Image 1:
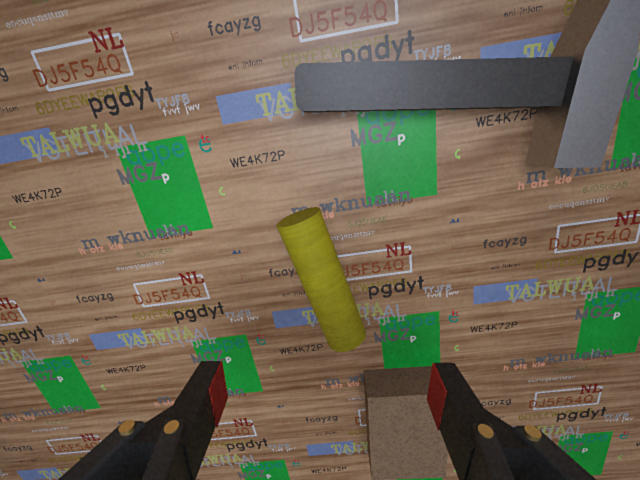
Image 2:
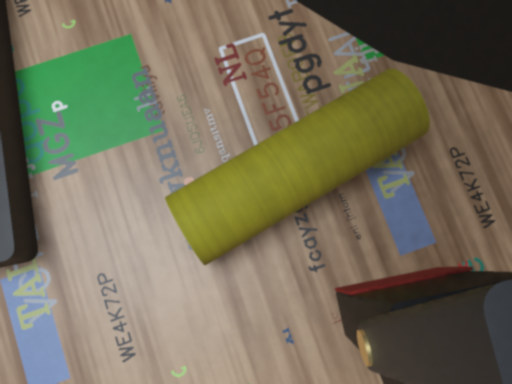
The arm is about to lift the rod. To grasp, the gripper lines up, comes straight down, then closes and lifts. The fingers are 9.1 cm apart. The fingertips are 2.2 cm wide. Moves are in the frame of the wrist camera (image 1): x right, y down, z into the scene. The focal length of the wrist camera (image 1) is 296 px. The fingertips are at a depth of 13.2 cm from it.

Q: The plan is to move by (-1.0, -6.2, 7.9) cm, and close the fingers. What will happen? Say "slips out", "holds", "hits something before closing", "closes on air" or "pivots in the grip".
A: holds

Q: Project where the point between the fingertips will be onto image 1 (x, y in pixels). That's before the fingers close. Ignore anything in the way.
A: (310, 240)

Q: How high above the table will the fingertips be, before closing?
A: 1.0 cm

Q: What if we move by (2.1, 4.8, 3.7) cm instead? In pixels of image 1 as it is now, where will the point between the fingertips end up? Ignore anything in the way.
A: (361, 433)

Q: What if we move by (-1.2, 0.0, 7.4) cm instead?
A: (306, 330)
